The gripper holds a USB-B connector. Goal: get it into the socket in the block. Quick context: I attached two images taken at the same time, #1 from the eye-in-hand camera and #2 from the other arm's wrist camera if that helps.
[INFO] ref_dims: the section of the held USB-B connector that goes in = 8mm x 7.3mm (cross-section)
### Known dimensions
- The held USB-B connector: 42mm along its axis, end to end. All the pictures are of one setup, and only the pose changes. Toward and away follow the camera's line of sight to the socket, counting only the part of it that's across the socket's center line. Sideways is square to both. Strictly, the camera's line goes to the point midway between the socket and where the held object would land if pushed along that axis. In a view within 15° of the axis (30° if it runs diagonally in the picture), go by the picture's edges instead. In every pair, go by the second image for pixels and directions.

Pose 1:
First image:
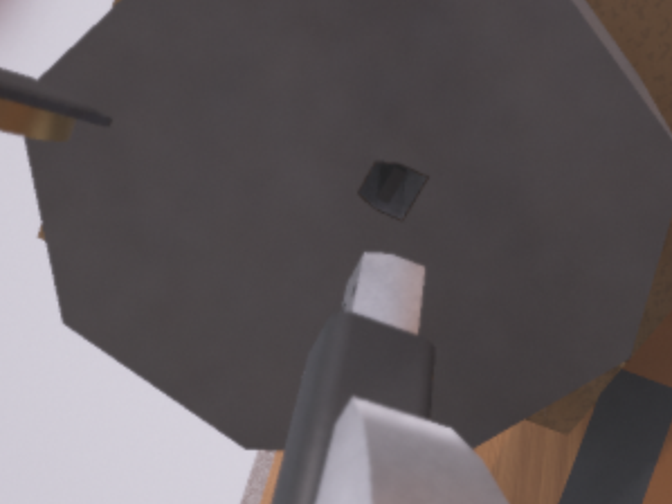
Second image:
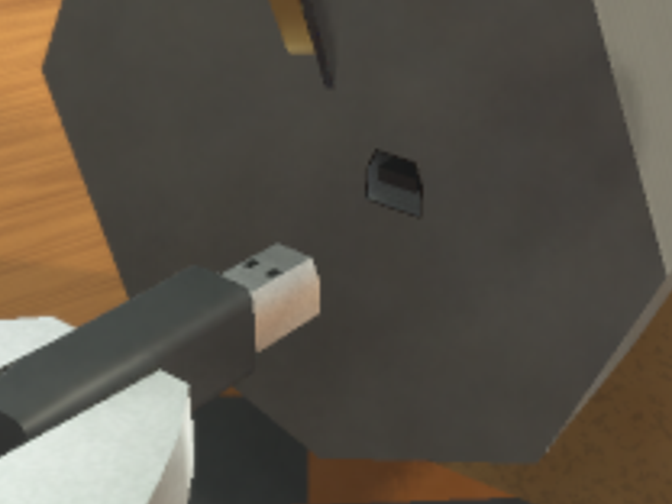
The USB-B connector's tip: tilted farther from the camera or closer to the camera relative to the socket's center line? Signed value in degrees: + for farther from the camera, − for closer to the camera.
-5
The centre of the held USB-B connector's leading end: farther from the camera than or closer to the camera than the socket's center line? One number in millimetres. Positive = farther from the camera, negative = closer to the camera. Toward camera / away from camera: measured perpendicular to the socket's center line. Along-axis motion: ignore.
-3.5
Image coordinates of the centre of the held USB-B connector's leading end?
(296, 275)

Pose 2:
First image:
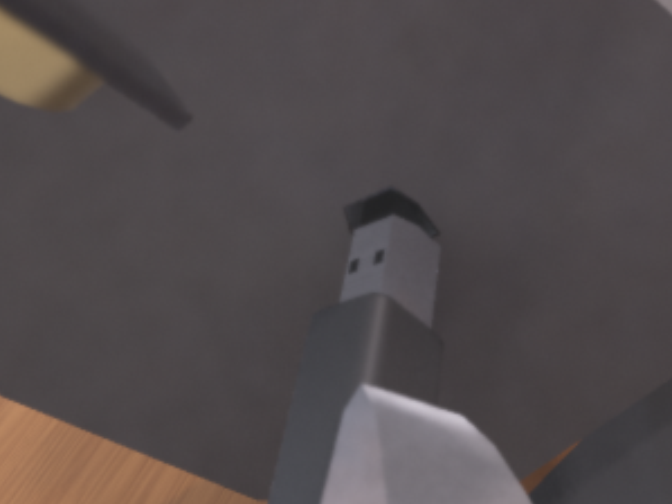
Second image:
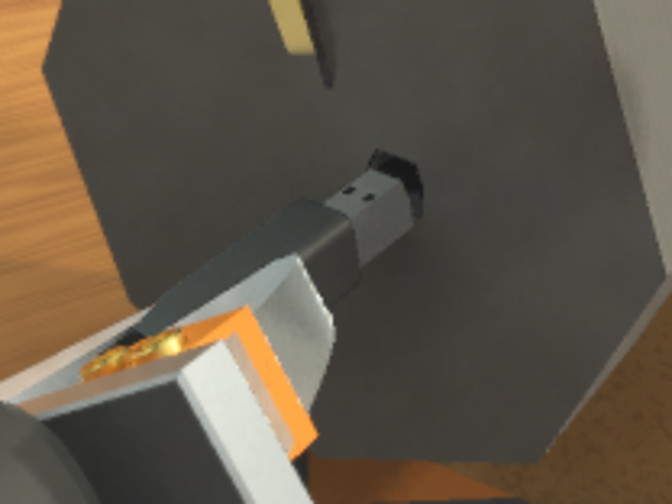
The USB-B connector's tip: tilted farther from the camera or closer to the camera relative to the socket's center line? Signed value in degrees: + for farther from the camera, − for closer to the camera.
-12
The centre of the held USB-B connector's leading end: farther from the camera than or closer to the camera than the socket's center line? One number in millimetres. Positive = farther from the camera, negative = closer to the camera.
1.0
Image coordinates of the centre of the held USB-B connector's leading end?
(389, 195)

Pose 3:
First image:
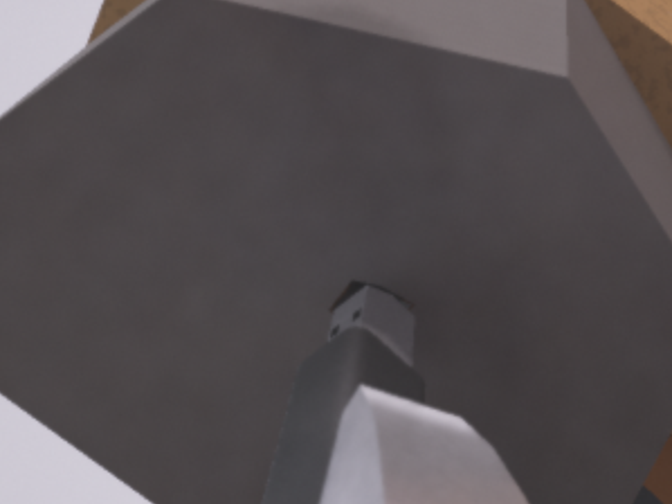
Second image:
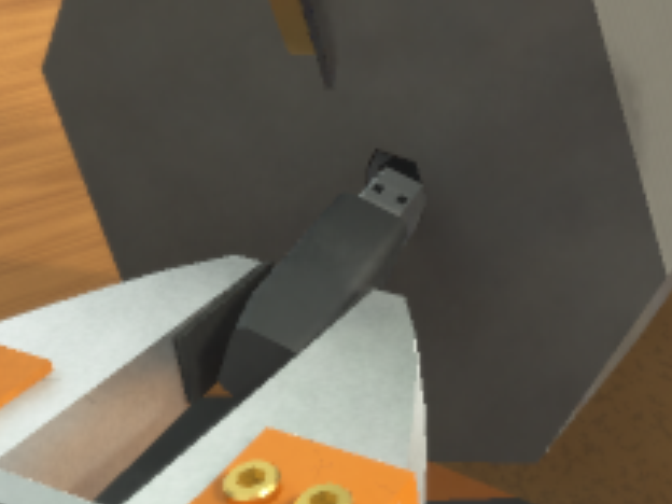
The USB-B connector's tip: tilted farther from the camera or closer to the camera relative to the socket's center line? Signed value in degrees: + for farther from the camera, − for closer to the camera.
7
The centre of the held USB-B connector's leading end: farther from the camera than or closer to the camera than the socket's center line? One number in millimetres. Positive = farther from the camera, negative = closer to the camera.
-2.1
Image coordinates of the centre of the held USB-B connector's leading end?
(397, 195)

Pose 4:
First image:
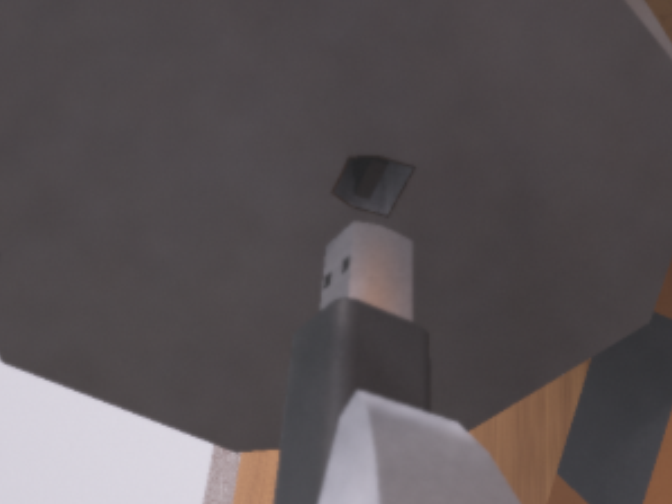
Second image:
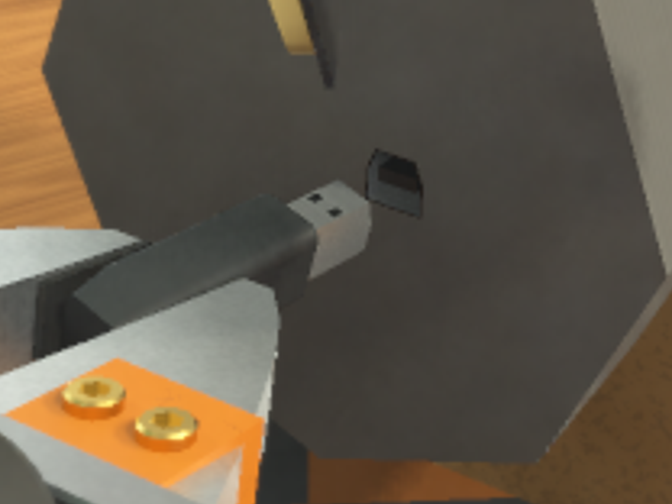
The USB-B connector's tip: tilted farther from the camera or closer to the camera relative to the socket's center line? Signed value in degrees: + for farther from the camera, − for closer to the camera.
-4
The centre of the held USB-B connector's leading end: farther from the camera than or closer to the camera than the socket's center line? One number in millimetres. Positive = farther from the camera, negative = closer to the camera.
-1.6
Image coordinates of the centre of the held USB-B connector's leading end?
(349, 212)

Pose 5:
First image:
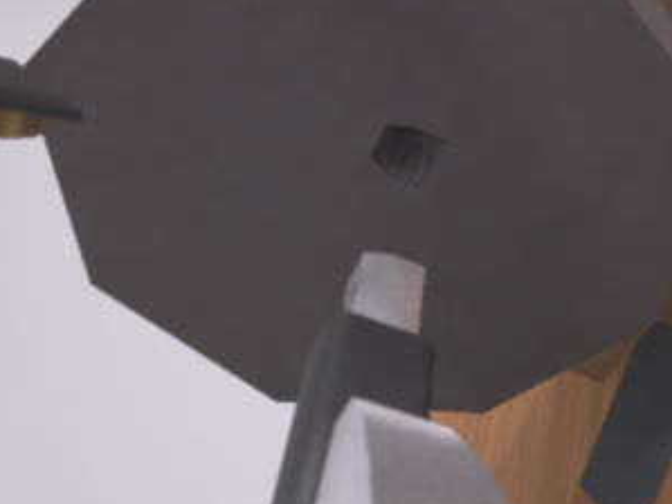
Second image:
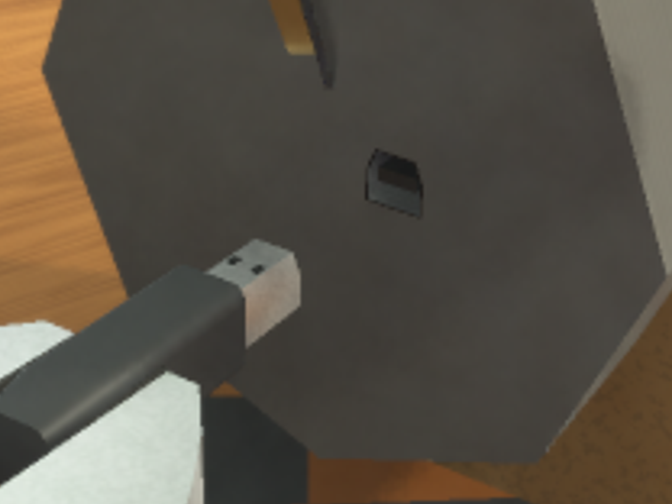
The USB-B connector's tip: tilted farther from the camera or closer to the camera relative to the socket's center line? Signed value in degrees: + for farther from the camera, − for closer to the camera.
0
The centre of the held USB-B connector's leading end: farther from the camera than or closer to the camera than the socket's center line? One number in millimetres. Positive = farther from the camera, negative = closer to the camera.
0.0
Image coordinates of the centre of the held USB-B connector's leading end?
(275, 269)

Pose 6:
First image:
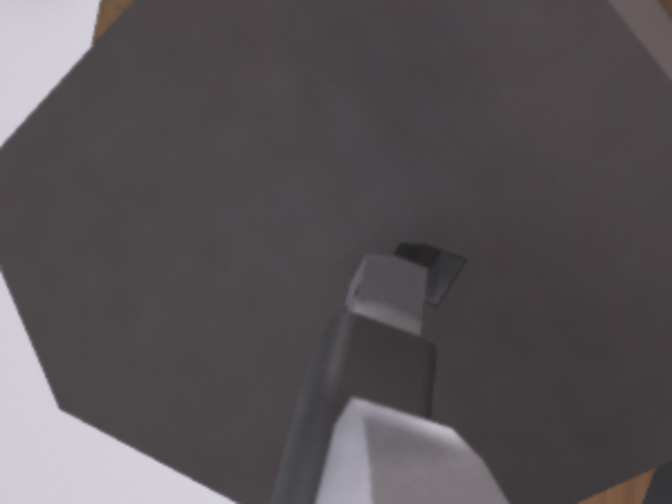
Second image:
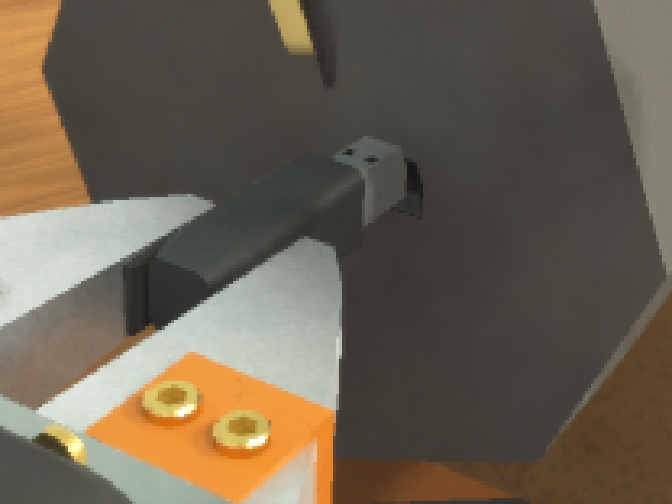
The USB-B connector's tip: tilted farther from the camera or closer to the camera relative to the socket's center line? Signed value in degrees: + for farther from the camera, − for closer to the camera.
1
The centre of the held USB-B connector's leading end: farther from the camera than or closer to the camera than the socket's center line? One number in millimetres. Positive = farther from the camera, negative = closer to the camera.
-3.1
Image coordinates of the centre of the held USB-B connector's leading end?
(382, 164)
